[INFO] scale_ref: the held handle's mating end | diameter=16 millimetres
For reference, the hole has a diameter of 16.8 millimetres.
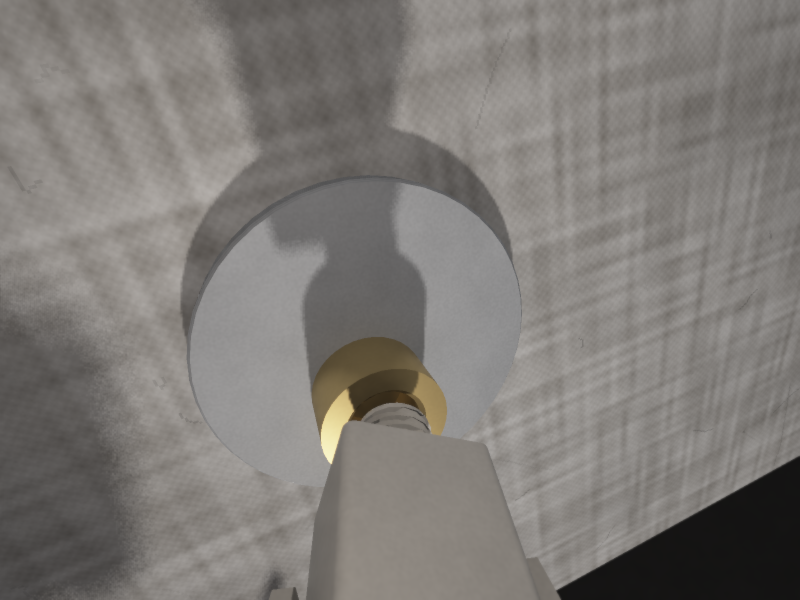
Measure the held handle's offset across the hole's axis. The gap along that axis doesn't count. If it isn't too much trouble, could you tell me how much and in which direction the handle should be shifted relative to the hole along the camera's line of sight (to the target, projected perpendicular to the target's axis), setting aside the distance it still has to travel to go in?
2.4 mm away from the camera

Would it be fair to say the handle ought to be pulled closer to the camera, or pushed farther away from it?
pushed

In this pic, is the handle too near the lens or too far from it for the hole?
Too near

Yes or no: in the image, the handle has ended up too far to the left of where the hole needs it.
No

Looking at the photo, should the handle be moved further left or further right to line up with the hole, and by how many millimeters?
Further left, 0.9 mm

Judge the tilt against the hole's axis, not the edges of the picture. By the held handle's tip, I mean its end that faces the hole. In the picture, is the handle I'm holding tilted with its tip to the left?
No

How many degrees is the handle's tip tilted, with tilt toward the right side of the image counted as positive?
14°

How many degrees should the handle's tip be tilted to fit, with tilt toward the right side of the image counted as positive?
-14°
